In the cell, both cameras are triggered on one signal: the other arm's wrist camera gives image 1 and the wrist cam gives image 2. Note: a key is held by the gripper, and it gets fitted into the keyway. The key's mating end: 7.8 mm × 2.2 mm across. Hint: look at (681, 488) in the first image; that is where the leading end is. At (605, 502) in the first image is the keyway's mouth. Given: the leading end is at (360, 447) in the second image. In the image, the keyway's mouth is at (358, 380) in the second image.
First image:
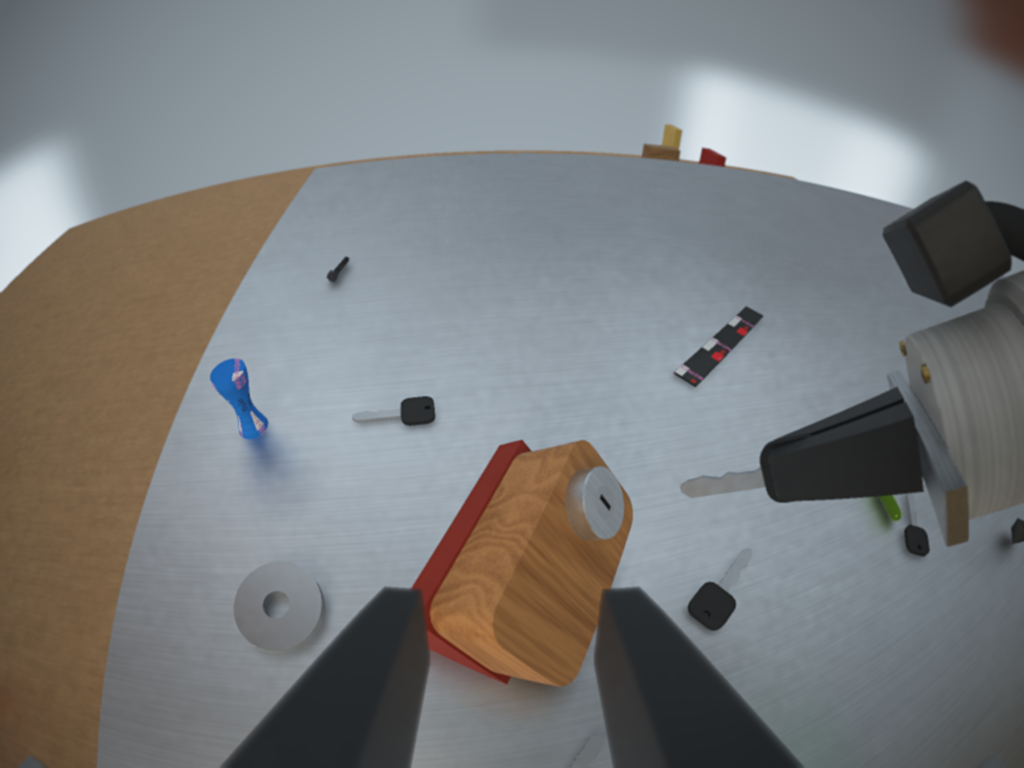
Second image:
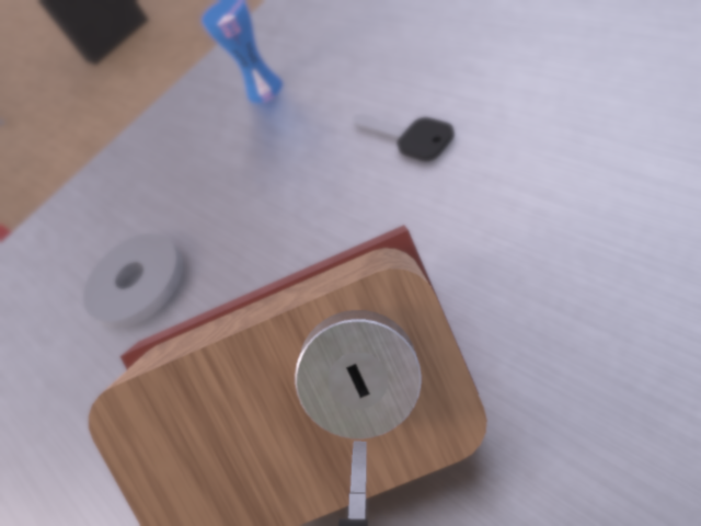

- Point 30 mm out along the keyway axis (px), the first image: (674, 492)
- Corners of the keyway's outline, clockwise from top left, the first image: (601, 493), (611, 506), (609, 511), (599, 498)
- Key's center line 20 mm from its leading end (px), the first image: (733, 480)
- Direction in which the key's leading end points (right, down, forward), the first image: [-0.70, 0.24, 0.68]
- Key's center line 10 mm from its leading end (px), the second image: (358, 480)
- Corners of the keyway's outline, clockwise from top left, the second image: (345, 367), (356, 363), (370, 394), (360, 398)
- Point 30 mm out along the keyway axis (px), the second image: (358, 444)
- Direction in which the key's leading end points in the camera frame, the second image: [0.04, -0.18, 0.98]
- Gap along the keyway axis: 33.2 mm
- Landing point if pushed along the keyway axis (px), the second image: (359, 376)
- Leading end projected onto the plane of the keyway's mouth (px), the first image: (604, 499)

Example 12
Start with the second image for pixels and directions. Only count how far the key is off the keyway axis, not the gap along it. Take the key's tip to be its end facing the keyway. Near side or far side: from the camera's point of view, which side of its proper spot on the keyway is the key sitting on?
Near side

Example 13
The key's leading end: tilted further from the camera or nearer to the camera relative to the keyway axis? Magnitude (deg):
1° nearer

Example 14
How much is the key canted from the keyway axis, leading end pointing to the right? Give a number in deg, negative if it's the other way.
+2

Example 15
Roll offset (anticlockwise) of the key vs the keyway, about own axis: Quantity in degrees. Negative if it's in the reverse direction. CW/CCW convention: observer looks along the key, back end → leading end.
-24

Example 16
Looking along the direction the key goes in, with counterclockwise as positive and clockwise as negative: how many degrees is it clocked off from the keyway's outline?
-24°
